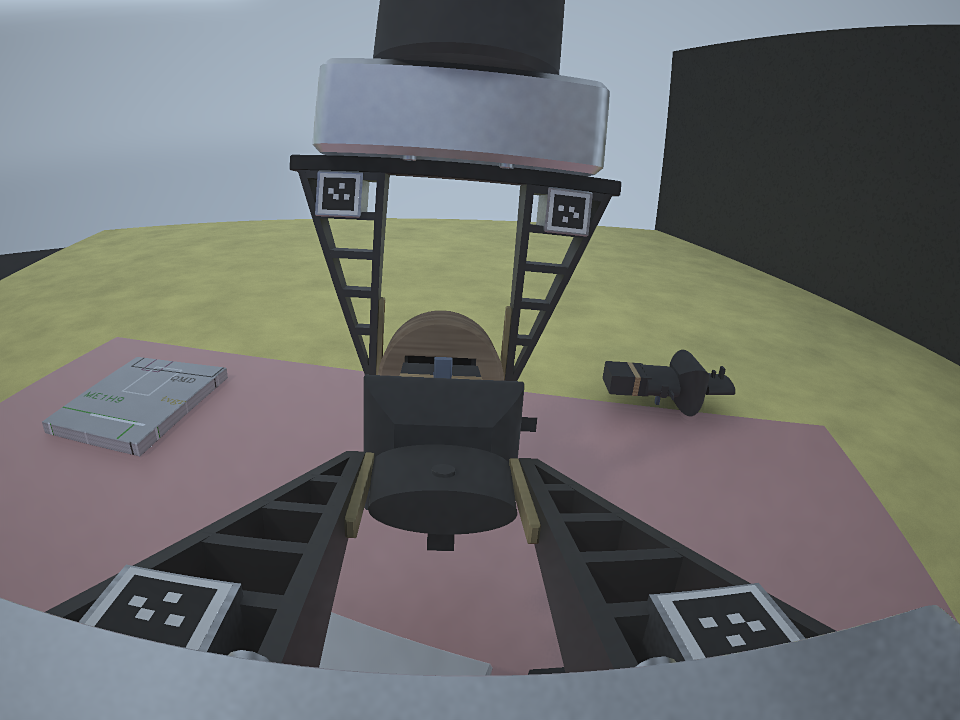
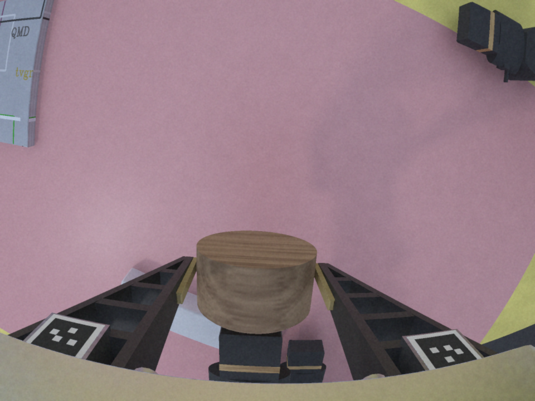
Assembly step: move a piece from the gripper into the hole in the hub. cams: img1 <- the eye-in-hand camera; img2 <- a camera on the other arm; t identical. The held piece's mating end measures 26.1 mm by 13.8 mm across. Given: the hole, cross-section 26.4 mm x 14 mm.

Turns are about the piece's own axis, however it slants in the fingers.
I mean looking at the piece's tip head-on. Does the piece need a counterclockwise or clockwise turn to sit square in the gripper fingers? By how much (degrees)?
0°
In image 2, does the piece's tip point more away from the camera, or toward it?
Toward
